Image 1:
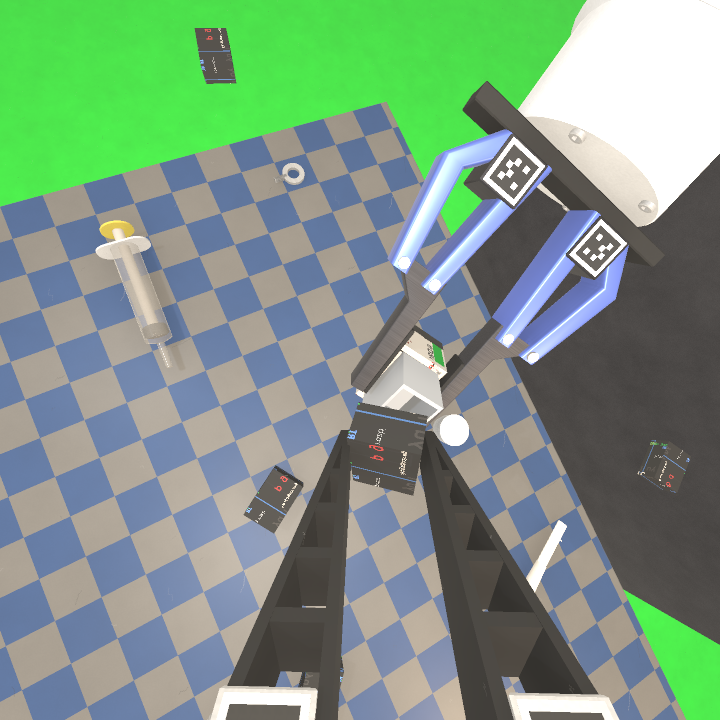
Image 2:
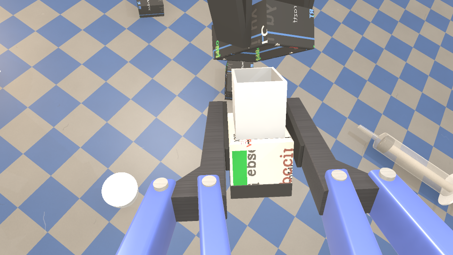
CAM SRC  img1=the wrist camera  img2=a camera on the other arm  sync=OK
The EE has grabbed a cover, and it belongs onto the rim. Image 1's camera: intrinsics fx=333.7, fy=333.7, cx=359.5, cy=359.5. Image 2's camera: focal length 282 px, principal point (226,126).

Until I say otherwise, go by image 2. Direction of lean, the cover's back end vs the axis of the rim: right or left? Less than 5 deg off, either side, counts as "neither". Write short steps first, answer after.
Leading end at (260,54)
10 mm back along its center line: (259,31)
If it were straight, that would be at (260,30)
The difference has a component of 0.8 px left
At about 2.37 px/mm, that's 0.8 / 2.37 = 0.3 mm
Its back end leans asin(0.3 / 10) = 2° that way, so its leading end points right
=> neither
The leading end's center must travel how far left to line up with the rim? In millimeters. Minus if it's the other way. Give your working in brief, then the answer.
Leading end at (260,54), rim at (256,74)
Gap along the axis ≈ 8.0 mm
Pushed straight on, it lands at (260,73)
Its miss has a component of 4.4 px right
Scale that way ≈ 2.29 px/mm
Offset = 4.4 / 2.29 = 1.9 mm
=> +1.9
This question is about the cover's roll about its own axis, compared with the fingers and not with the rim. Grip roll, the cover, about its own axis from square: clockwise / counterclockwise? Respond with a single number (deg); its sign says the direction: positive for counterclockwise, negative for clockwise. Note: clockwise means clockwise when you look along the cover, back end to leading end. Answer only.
+3
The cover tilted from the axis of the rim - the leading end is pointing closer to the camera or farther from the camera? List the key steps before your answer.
If it were straight, the cover would be seen about 82° from end-on
It's seen about 100° from end-on
Its back end leans 100 - 82 = 18° farther from the camera, so its leading end points closer to the camera
=> closer
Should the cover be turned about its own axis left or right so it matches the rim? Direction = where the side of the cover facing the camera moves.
left
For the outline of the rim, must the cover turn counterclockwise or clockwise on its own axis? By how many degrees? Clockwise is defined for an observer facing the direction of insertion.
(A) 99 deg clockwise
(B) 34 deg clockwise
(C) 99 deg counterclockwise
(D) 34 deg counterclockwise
B
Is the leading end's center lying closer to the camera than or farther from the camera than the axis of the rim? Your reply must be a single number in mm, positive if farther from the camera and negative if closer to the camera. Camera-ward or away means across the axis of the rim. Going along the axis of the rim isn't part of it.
+2.7
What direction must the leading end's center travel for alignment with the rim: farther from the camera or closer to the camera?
closer
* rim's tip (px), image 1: (399,418)
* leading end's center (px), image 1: (391,433)
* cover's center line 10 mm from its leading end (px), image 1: (386,456)
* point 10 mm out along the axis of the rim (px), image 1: (399,436)
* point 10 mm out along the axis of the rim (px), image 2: (255,50)
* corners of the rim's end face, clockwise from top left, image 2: (231,68), (273,66), (287,81), (234,84)
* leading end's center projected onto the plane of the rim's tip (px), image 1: (391,419)
